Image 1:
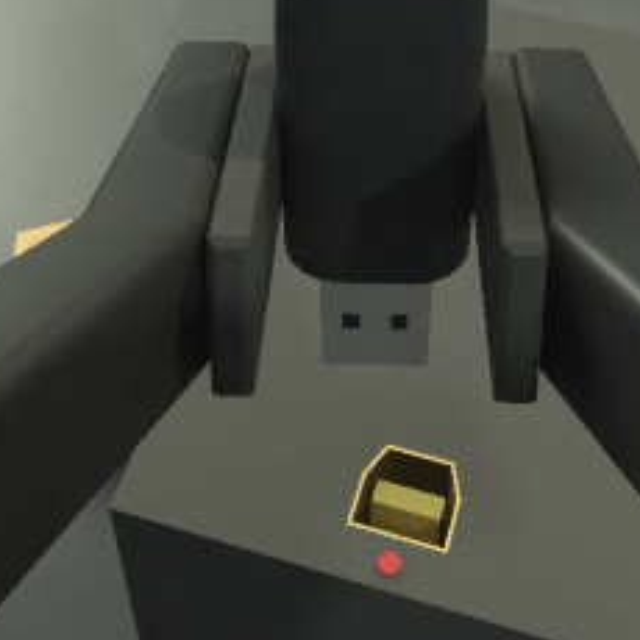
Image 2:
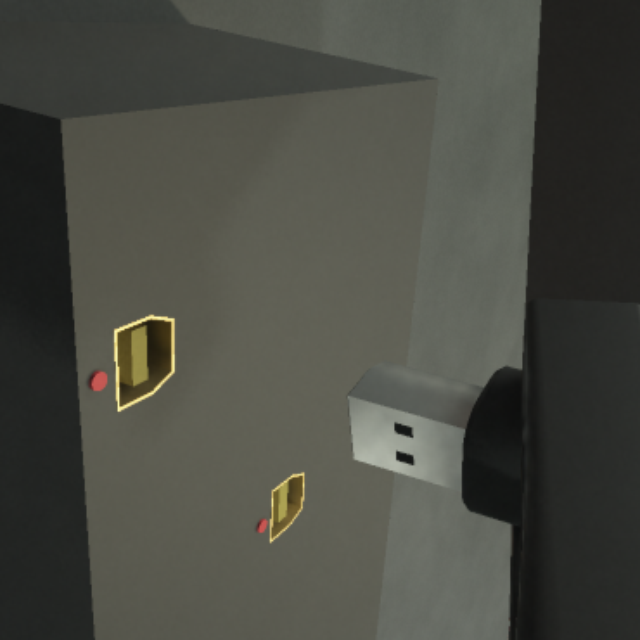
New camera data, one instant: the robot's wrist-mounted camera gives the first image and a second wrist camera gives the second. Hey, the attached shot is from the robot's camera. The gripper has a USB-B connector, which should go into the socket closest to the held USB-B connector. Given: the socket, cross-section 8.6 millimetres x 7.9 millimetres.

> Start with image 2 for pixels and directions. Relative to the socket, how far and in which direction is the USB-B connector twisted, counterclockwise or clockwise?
It's twisted 15° counterclockwise.

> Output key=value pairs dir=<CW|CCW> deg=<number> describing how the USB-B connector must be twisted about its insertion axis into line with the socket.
dir=CW deg=15

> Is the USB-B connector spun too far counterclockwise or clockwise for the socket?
Counterclockwise

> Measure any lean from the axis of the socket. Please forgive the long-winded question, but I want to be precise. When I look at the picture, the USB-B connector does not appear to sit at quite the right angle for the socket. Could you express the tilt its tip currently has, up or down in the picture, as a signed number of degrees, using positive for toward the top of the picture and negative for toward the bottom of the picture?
-2°

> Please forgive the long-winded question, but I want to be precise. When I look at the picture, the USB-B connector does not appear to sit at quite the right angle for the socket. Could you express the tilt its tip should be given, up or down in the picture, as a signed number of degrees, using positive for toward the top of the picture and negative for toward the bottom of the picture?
+2°

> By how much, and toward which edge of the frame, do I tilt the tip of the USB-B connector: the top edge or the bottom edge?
2° toward the top edge

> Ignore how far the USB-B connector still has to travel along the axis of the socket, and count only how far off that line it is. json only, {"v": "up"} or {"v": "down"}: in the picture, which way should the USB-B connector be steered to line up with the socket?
{"v": "down"}

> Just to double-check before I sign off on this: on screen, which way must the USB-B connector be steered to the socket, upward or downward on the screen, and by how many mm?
Downward, 2.5 mm

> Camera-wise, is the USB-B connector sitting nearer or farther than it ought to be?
nearer

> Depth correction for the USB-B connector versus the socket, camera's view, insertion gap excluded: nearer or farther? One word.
farther
